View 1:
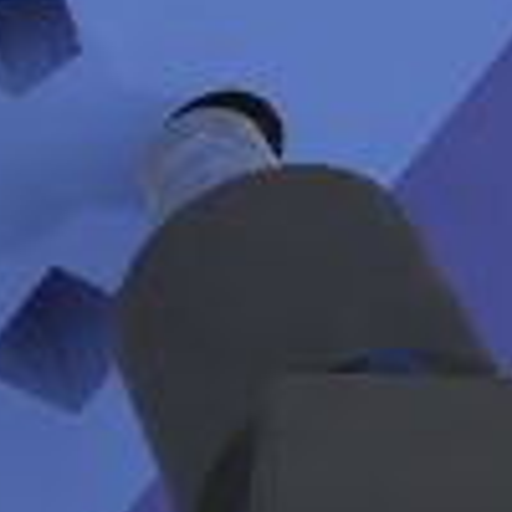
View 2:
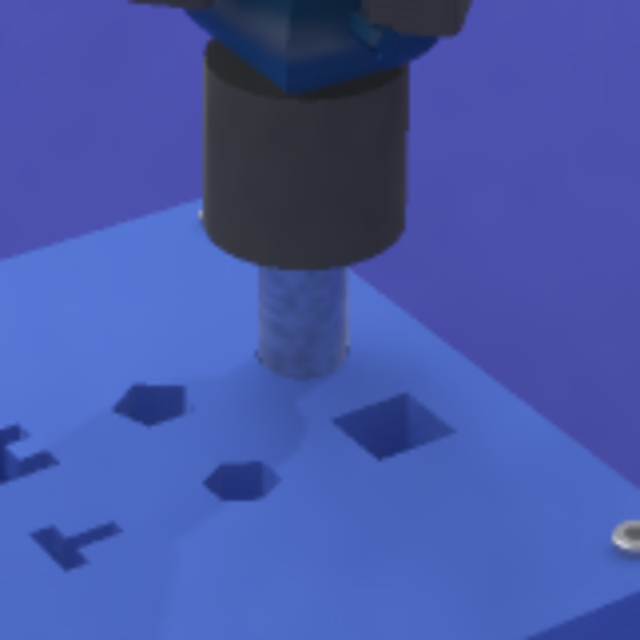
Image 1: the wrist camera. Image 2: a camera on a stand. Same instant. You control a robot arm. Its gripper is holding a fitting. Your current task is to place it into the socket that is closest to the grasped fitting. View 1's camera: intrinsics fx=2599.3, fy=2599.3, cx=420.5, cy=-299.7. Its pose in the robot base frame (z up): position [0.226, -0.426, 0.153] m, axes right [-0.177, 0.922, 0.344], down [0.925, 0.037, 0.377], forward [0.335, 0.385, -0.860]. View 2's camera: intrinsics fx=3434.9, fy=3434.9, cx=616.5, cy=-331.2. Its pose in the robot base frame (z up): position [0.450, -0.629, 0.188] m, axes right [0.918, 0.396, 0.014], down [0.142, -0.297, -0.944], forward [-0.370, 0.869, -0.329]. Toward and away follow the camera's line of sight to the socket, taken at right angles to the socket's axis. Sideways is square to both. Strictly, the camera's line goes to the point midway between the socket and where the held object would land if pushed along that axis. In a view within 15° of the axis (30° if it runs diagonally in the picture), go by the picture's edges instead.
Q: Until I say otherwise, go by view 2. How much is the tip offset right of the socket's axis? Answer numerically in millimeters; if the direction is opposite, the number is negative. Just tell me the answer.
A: 0
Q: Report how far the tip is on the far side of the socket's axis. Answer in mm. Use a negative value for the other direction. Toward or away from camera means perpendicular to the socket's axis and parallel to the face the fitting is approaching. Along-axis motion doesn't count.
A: -1
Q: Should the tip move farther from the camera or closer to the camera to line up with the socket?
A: farther
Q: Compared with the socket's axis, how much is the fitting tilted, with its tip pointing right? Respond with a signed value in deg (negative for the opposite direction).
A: -2
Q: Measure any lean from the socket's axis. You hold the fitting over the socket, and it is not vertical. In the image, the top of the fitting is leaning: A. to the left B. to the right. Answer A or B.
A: B
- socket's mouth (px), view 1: [218, 150]
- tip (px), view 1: [201, 161]
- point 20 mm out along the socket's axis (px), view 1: [315, 334]
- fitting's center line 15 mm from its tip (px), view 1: [270, 304]
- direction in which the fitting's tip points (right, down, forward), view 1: [-0.34, -0.41, 0.85]
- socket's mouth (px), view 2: [302, 352]
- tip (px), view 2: [302, 356]
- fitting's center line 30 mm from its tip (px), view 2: [307, 74]
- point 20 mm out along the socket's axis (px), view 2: [298, 166]
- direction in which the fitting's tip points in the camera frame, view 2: [-0.04, 0.94, 0.34]
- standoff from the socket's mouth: 0 mm
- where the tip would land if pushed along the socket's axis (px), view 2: [302, 359]
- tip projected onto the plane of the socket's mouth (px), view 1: [200, 159]
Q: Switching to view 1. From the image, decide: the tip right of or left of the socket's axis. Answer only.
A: left
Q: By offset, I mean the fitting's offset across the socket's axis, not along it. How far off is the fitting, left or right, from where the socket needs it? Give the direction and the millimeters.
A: 1 mm left
